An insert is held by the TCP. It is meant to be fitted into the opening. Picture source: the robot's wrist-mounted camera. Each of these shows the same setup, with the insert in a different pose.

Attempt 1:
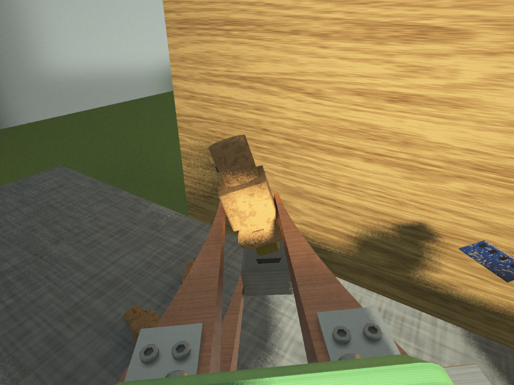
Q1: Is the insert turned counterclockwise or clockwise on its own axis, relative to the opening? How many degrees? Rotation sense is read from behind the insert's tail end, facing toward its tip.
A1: counterclockwise, 7°
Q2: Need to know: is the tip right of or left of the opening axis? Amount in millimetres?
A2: right, 0.8 mm
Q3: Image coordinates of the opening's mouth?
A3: (268, 260)
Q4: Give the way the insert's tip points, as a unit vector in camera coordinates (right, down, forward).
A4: [0.30, 0.84, 0.45]

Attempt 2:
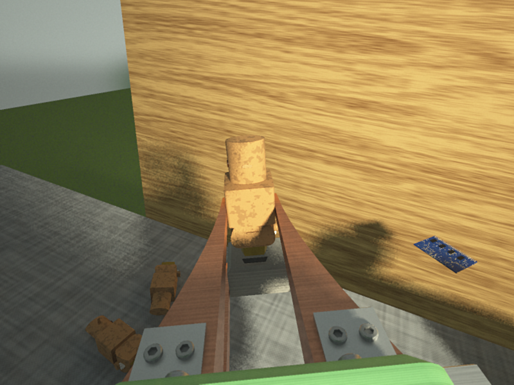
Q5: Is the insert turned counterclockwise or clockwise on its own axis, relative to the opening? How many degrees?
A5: 0°
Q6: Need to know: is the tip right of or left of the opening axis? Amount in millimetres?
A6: 0.0 mm
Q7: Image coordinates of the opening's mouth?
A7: (255, 260)
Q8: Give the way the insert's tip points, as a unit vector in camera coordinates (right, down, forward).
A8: [0.06, 0.88, 0.48]

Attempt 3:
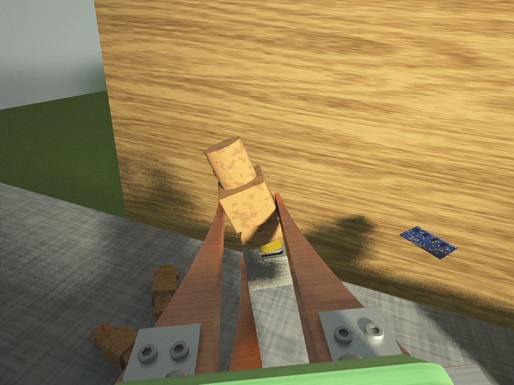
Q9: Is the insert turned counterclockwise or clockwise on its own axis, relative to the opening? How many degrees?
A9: clockwise, 3°
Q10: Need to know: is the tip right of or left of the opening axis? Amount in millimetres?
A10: right, 0.6 mm
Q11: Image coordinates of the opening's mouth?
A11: (271, 253)
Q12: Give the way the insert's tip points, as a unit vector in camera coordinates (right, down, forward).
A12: [0.37, 0.80, 0.48]
